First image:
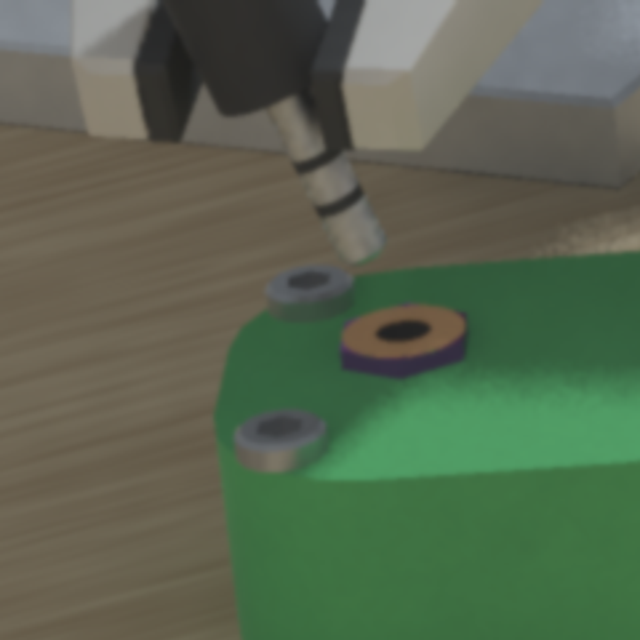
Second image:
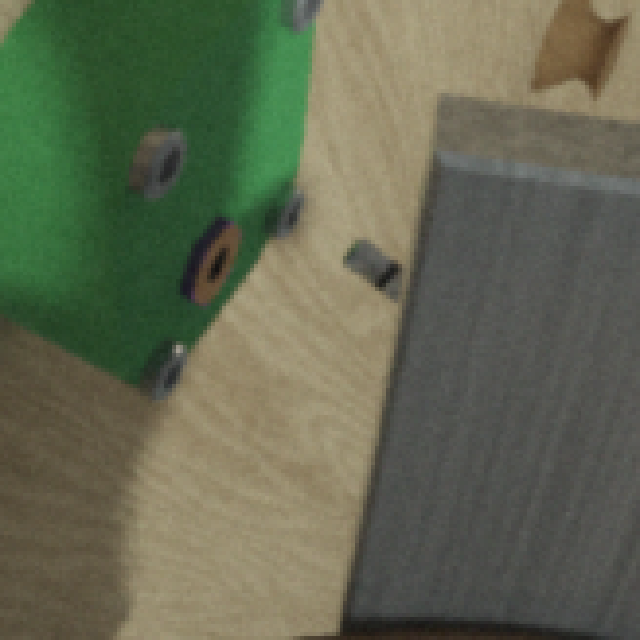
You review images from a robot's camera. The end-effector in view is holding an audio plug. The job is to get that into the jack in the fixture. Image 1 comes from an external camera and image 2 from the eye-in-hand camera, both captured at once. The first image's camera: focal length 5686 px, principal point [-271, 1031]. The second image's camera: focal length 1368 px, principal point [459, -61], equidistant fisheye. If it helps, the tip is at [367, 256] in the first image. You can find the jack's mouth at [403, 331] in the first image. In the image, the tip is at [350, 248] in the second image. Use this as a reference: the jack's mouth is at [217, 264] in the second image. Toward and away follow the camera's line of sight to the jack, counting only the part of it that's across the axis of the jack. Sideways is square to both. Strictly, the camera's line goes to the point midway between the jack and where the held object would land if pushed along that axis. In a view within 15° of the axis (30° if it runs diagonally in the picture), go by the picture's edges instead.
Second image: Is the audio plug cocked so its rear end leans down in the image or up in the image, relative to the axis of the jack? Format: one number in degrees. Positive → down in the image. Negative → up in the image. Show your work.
Tip at [350, 248]
10 mm back along its center line: [428, 306]
If it were straight, that would be at [439, 287]
The difference has a component of 21.4 px down in the image
At about 9.74 px/mm, that's 21.4 / 9.74 = 2.2 mm
Its rear end leans asin(2.2 / 10) = 13° that way, so its tip points up in the image
So: 13
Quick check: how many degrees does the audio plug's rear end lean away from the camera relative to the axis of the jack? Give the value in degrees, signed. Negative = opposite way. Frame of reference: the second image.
15
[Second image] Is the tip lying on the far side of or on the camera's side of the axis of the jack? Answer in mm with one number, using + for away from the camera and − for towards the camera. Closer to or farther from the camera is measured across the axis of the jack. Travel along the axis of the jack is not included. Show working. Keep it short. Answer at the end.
The second image: tip at [350, 248], jack at [217, 264]
The first image: tip at [367, 256], jack at [403, 331]
Let g be the gap along the axis, d the offset away from the second image's camera, and s the offset downward in the second image
s ≈ -7.1 mm
In the second image it looks 11.5 mm out along the axis: 0.95 g + 0.31 d + 0.01 s = 11.5
In the first image it looks -1.9 mm across the axis (right is positive): -0.86 d - 0.51 s = -1.9
Solving: g = 10.1 mm, d = 6.4 mm
So: 6.4
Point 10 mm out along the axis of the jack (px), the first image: [389, 201]
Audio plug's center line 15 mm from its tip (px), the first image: [274, 68]
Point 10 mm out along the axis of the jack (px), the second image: [306, 306]
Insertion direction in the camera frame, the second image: [-0.91, -0.34, 0.24]
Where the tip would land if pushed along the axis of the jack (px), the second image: [264, 209]
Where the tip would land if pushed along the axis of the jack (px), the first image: [381, 388]
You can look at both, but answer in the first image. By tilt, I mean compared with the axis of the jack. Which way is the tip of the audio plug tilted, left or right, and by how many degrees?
Right, 19 degrees
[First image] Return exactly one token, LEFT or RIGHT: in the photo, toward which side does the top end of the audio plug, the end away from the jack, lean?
LEFT
